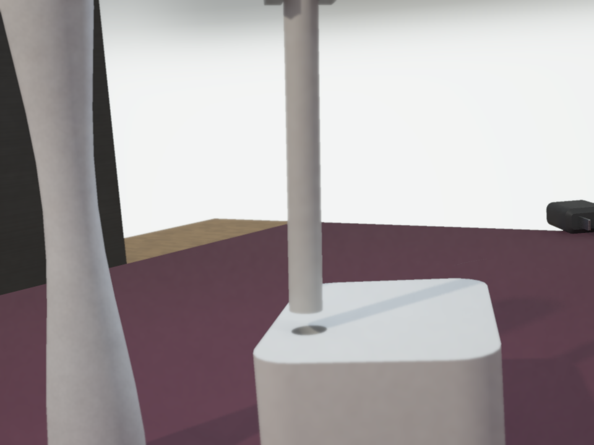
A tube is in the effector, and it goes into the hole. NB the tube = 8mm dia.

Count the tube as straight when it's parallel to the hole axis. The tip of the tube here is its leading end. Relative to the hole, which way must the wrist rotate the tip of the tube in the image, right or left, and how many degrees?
Right, 3 degrees
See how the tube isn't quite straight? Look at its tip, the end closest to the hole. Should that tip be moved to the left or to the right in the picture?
Right
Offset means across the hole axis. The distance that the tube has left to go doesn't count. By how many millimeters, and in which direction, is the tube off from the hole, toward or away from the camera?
1.4 mm away from the camera
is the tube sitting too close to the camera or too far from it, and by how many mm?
too far from the camera, 1.4 mm
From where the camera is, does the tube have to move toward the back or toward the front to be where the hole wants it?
front
